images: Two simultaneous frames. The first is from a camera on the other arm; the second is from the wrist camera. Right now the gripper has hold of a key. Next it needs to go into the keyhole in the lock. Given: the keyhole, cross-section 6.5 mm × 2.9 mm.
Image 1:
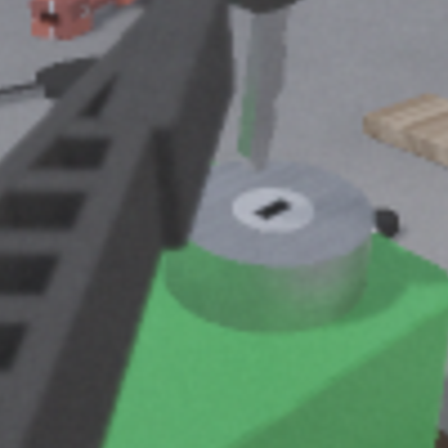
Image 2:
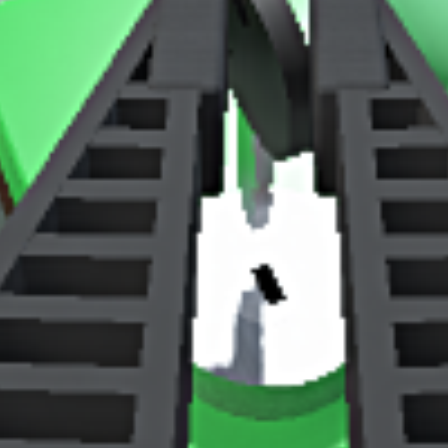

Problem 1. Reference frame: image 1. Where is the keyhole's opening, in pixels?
[273, 209]
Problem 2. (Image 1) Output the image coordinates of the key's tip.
[255, 168]
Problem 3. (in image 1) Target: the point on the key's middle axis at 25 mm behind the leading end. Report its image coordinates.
[273, 8]
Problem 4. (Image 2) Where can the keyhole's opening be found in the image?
[268, 284]
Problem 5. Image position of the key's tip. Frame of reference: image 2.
[257, 223]
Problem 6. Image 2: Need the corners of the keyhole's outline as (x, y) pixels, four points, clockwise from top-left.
[248, 268], [269, 261], [289, 299], [268, 307]
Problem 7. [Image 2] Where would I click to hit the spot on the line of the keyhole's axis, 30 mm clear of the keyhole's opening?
[268, 160]
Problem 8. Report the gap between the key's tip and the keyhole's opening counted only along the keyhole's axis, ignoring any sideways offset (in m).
0.0083 m
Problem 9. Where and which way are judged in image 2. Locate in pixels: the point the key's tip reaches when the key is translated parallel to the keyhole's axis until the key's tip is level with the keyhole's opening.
[258, 255]
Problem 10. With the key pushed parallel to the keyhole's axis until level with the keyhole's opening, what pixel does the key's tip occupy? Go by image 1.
[249, 219]
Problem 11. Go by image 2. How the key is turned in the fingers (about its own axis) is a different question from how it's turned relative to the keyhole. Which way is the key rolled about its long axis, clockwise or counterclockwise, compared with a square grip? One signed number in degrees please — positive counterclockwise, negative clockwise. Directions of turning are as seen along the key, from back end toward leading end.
25.1
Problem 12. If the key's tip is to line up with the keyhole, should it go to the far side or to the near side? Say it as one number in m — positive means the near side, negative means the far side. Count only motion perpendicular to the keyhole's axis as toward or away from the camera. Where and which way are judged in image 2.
0.0045
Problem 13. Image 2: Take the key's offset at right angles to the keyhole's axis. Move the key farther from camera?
No
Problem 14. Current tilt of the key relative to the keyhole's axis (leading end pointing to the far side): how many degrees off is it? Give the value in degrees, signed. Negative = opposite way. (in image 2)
0.0
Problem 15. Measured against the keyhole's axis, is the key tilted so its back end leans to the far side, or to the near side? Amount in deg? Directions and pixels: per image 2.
0.0°
